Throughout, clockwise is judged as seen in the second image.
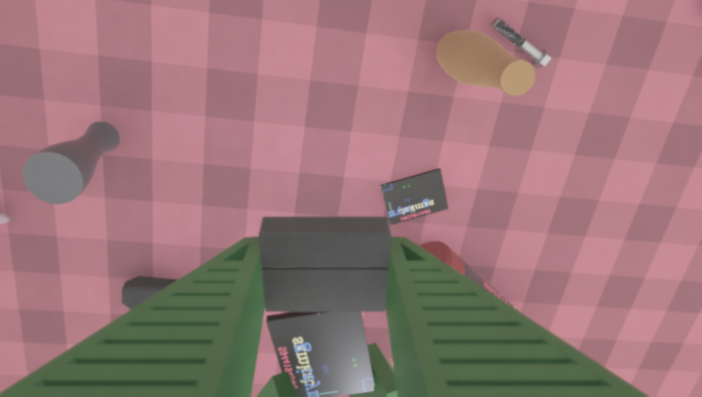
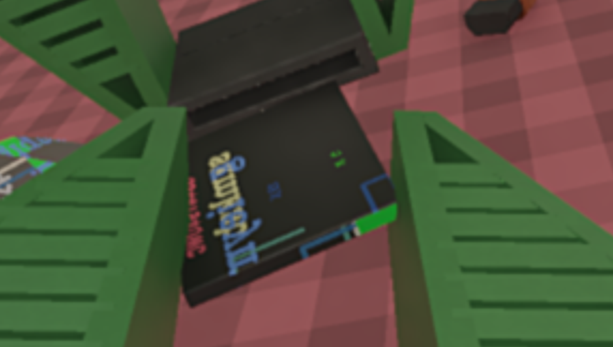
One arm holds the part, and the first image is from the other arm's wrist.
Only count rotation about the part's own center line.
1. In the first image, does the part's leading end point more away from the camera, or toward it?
Toward

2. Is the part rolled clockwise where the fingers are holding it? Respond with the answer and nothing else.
No
